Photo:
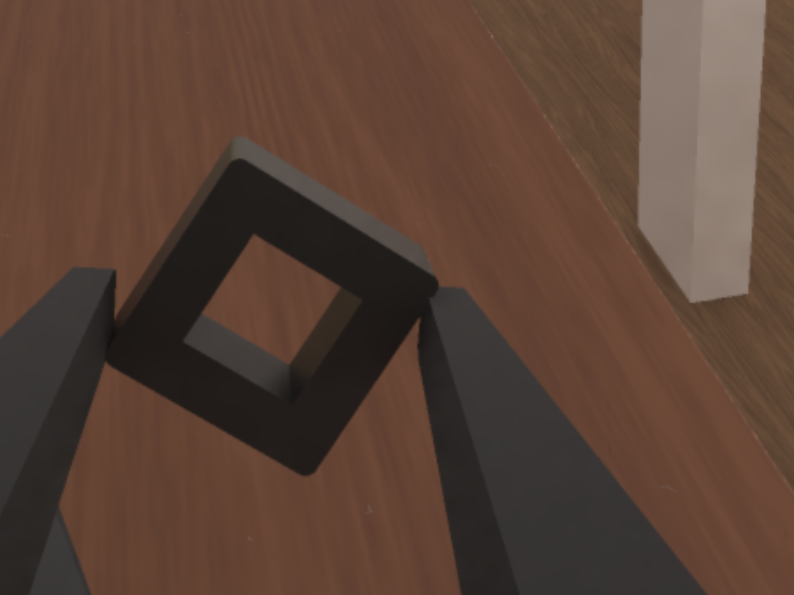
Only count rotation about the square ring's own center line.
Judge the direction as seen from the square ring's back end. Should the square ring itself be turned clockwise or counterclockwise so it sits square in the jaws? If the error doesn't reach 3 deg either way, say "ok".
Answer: counterclockwise

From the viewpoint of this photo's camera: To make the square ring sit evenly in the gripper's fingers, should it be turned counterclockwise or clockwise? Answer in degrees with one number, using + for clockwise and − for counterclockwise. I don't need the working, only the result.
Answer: -29

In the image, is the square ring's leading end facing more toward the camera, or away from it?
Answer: away

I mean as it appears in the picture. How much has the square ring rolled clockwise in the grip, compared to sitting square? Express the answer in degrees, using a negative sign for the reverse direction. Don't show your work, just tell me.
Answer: 29

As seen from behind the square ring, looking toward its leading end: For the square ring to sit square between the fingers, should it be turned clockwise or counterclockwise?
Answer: counterclockwise
